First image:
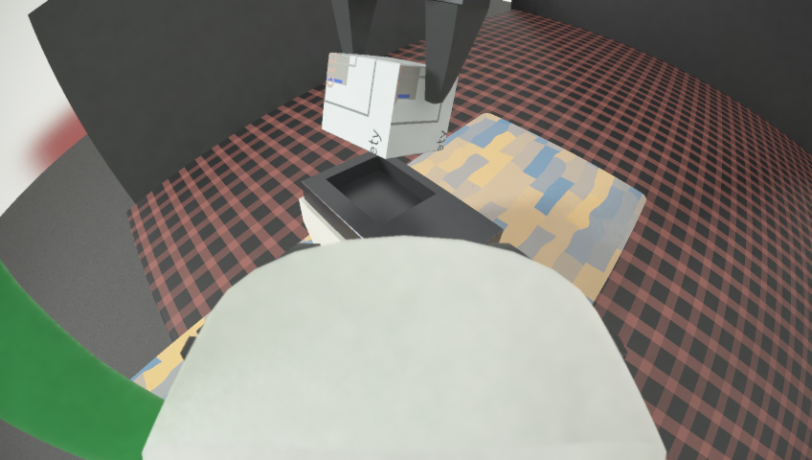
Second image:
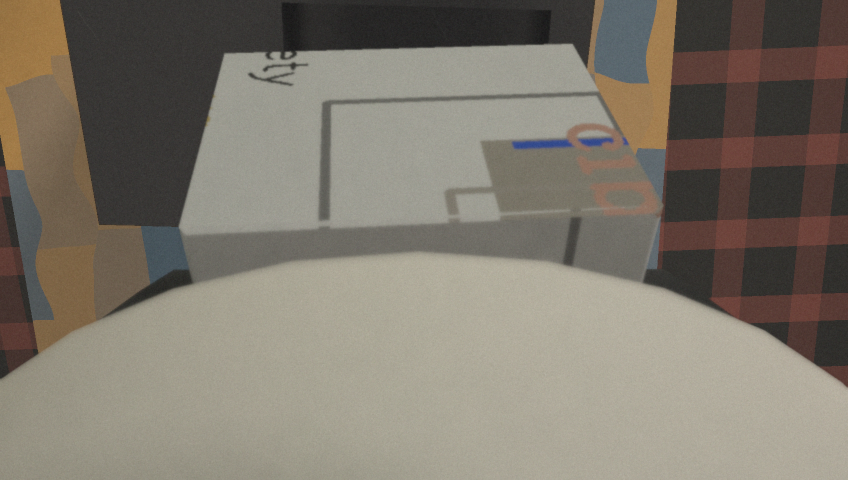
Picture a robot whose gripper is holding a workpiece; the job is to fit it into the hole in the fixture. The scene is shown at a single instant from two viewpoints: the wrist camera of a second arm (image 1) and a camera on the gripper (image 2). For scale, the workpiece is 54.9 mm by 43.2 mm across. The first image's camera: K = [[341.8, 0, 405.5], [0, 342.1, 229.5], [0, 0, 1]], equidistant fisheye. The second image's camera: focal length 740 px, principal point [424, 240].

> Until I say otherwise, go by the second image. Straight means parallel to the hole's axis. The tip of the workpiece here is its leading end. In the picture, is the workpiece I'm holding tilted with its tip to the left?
Yes
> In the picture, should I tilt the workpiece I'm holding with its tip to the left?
No
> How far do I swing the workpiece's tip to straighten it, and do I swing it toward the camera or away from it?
14°, away from the camera
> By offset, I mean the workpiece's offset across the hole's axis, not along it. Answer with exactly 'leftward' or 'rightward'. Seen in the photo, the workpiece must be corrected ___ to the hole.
rightward
